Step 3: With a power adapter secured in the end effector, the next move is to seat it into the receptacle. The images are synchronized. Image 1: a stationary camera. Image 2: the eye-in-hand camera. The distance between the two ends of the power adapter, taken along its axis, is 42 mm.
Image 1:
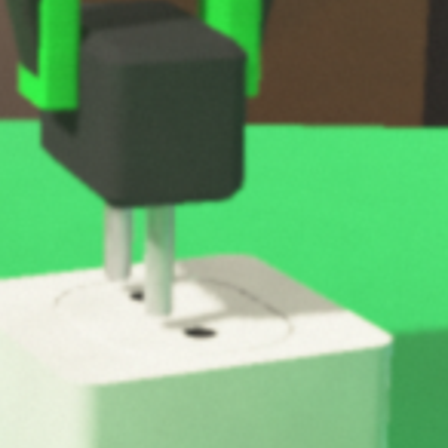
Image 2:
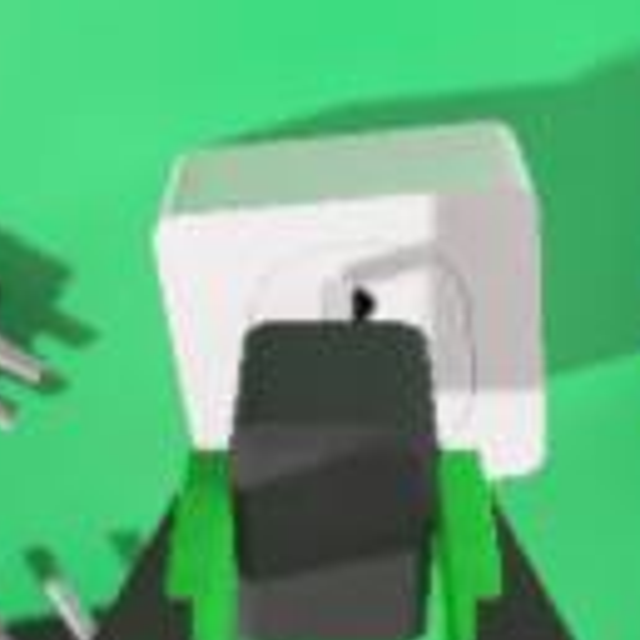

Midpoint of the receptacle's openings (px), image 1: x=172, y=314
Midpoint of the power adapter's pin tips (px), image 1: x=138, y=295
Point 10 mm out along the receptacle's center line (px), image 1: x=174, y=251
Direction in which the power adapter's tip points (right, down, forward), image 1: [-0.02, 0.96, 0.29]
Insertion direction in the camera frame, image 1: [-0.02, 0.96, 0.28]
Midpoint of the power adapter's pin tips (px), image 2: x=334, y=346
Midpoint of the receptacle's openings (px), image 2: x=364, y=360
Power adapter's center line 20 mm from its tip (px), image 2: x=334, y=434
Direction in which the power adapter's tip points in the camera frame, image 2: [0.01, -0.30, 0.95]
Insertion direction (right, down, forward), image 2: [0.01, -0.30, 0.95]
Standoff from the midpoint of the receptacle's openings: 2.2 mm
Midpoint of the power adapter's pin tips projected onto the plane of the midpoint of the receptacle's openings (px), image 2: x=334, y=338
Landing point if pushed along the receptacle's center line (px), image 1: x=137, y=309
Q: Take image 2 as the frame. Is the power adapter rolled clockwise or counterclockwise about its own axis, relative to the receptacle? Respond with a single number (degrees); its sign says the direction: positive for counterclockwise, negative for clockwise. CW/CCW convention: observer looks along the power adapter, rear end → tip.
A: -6
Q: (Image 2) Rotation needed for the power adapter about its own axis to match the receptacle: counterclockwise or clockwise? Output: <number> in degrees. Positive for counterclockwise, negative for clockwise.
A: 6
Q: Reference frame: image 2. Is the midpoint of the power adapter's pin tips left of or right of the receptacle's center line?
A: Left
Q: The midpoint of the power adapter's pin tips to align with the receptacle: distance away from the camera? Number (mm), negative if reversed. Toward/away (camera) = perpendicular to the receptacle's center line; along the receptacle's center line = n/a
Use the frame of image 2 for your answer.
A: 4.0
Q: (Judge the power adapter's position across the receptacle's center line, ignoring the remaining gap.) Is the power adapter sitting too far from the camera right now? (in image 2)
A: No
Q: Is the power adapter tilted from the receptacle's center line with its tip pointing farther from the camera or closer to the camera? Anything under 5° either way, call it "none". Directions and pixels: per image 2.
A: none
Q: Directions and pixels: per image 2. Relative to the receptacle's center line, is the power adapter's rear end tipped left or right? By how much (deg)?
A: 0°
